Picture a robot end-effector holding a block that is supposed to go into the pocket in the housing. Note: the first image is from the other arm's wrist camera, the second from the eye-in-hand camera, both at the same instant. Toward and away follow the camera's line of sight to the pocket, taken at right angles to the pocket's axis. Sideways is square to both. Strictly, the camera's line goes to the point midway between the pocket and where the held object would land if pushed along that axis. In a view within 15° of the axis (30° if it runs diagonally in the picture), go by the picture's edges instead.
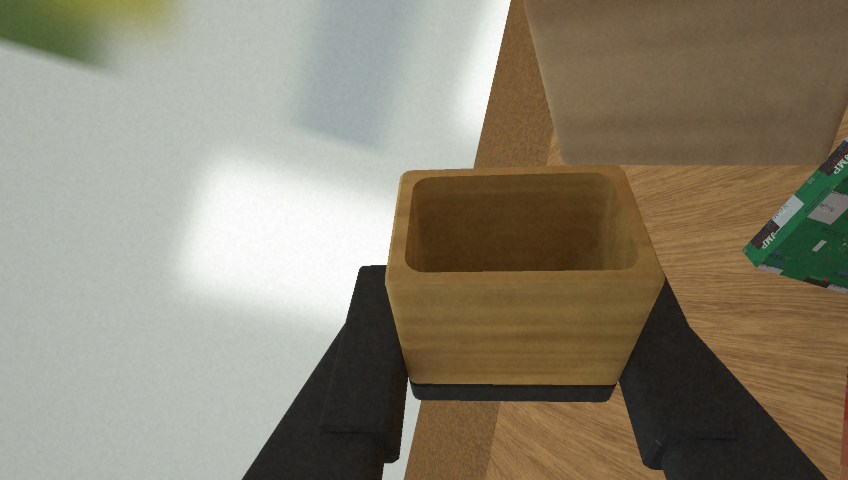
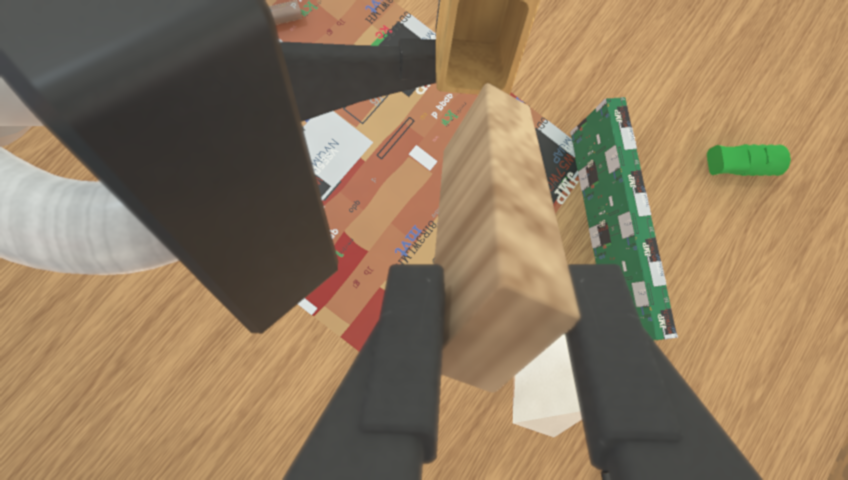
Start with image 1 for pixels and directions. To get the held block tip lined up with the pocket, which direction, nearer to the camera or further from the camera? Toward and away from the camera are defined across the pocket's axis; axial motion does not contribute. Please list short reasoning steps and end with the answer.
Image 1: leading end at (683, 119), pocket at (515, 217)
Image 2: leading end at (485, 130), pocket at (484, 47)
Let g be the gap along the axis, d the offset away from image 1's camera, and s the offset to the right in image 1
s ≈ 14.3 mm
In image 1 it looks 10.7 mm out along the axis: 0.72 g + 0.68 d - 0.13 s = 10.7
In image 2 it looks -1.9 mm across the axis (right is positive): 0.82 d - 0.58 s = -1.9
Solving: g = 10.1 mm, d = 7.8 mm
Answer: Nearer
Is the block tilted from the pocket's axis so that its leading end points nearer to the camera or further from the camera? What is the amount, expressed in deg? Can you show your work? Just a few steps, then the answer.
If it were straight, the block would be seen about 60° from end-on
It's seen about 48° from end-on
Its back end leans 60 - 48 = 12° nearer to the camera, so its leading end points further from the camera
Answer: Further, 12°
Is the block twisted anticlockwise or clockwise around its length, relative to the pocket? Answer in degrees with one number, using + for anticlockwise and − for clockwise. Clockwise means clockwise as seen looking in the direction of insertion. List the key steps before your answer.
Across its leading end, its midline runs from (573, 123) to (824, 113)
Matched to the pocket, that would run from (572, 148) to (812, 85)
So it's rolled about 21° clockwise
Answer: -21
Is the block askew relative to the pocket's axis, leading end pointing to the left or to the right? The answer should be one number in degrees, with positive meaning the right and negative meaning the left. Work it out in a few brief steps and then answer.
Leading end at (683, 119)
10 mm back along its center line: (686, 26)
If it were straight, that would be at (722, 13)
The difference has a component of 33.9 px to the left
At about 13.47 px/mm, that's 33.9 / 13.47 = 2.5 mm
Its back end leans asin(2.5 / 10) = 14° that way, so its leading end points to the right
Answer: 14
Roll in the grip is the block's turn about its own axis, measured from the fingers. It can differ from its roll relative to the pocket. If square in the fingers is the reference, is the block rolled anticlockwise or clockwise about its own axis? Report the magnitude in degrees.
Clockwise, 31°
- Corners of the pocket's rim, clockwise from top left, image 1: (413, 177), (610, 171), (644, 269), (402, 272)
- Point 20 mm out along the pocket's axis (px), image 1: (528, 41)
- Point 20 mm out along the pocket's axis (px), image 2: (490, 108)
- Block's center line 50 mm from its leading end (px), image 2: (493, 269)
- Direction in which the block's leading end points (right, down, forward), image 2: [0.06, -0.64, 0.77]
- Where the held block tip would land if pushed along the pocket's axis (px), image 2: (482, 102)
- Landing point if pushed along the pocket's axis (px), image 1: (655, 196)
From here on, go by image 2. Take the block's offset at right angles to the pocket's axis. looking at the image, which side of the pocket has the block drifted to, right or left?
left
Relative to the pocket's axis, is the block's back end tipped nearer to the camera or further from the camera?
Nearer
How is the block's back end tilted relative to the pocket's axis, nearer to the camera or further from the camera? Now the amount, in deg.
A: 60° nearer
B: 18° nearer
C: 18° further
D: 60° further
B
